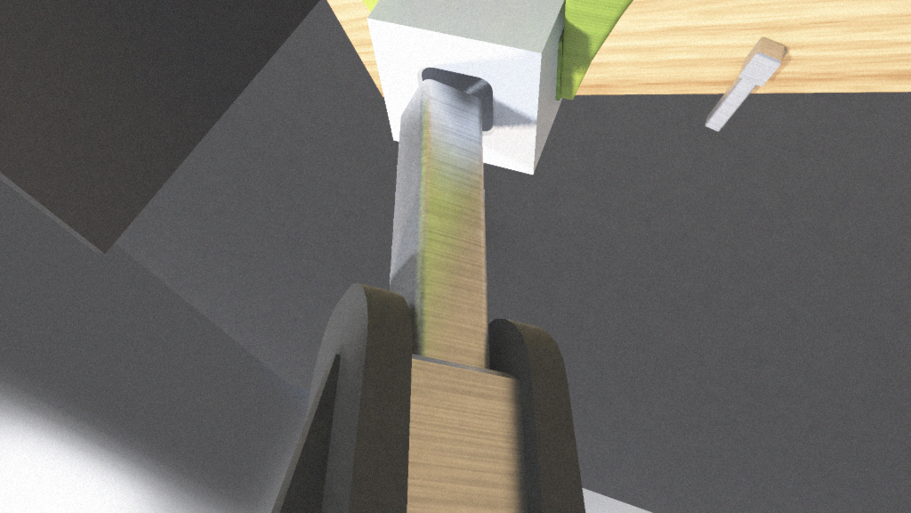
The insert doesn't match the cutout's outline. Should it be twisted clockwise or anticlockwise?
anticlockwise
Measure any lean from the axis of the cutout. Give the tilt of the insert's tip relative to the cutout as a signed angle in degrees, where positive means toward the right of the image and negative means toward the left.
-18°
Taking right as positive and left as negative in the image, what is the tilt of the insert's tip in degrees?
-18°
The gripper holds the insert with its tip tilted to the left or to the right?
The tip is tilted to the left.
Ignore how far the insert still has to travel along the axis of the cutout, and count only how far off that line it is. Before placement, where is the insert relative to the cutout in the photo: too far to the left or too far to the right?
It's too far to the left.
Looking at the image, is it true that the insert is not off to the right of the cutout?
Yes
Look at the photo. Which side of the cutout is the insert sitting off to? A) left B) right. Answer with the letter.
A
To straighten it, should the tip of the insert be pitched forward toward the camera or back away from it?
The tip should be pitched forward toward the camera.
